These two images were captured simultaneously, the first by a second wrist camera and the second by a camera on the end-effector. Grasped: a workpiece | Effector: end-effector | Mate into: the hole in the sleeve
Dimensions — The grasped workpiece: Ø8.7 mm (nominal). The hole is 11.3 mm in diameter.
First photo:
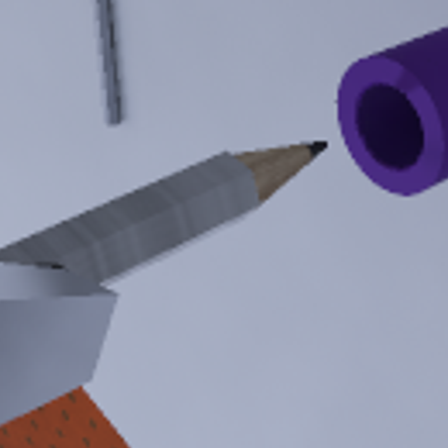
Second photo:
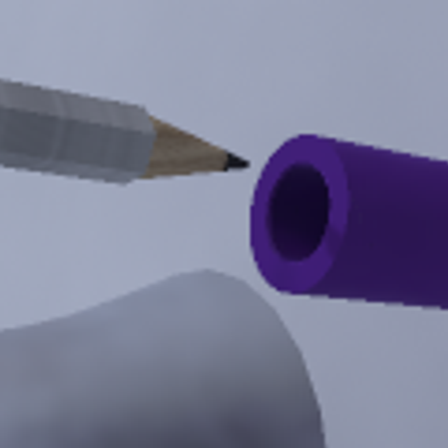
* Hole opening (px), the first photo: (388, 127)
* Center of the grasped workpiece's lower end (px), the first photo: (325, 143)
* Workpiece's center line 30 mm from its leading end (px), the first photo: (128, 234)
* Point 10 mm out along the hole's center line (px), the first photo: (332, 152)
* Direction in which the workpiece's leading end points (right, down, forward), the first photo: [0.63, -0.39, 0.68]
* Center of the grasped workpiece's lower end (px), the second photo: (247, 164)
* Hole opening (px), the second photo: (296, 213)
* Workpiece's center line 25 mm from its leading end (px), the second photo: (46, 130)
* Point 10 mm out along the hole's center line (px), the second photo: (226, 202)
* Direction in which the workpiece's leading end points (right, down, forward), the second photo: [0.76, 0.20, 0.62]
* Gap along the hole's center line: 7 mm
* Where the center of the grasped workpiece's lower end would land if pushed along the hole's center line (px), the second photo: (291, 172)
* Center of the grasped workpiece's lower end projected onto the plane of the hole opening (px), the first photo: (361, 128)
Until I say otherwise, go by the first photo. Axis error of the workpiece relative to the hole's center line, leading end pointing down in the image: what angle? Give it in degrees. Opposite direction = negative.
-1
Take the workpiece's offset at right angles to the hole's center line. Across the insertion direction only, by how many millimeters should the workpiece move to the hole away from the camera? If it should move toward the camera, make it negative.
-5 mm
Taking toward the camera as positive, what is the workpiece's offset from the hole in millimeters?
-5 mm
